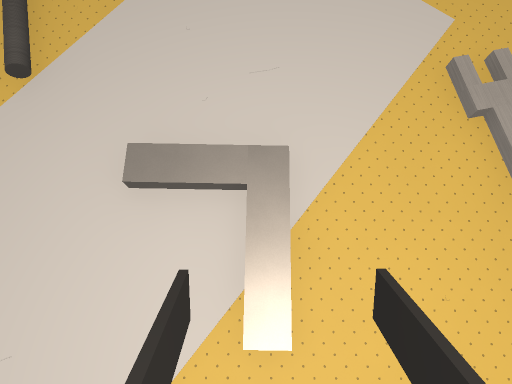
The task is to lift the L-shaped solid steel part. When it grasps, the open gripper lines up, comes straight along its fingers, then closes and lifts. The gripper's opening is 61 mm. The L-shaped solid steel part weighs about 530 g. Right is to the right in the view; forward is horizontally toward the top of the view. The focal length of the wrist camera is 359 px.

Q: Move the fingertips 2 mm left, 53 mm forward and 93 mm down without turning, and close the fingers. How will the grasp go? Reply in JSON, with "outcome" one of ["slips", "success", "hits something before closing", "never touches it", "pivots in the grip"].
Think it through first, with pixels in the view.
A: Open fingertips: [215, 210] and [313, 210]
Their height above the table: 9 mm
Way in: clear.
The fingers overlap it by 10 mm from their tips.
Width at the pads: 26 mm
Once gripped, the pads press on it head-on.
Weight: about 530 g
Center of mass: [235, 210]
The pads can hold that.
Answer: {"outcome": "success"}
